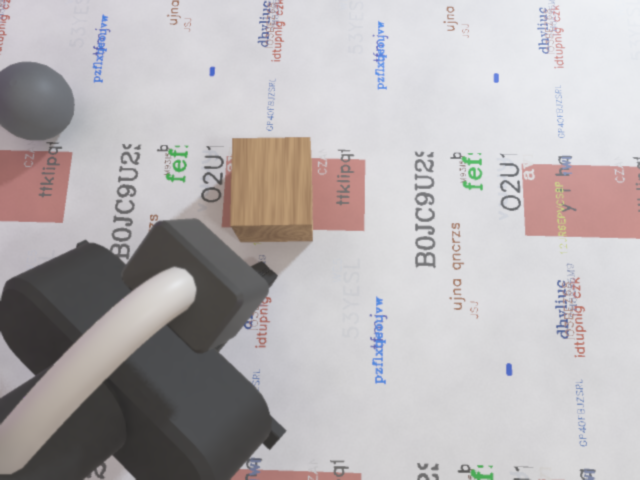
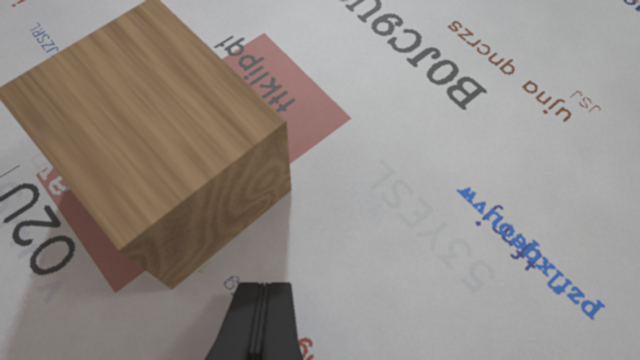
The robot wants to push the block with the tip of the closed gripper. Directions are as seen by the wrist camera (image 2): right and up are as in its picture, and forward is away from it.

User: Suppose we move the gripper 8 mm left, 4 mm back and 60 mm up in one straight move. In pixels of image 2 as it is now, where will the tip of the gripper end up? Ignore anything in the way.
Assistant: (229, 45)

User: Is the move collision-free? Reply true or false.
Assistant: false

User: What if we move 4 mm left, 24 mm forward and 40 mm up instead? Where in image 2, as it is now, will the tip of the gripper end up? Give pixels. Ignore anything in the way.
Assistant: (262, 140)

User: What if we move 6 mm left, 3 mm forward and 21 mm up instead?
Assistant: (242, 209)

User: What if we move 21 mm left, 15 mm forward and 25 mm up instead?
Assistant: (194, 193)
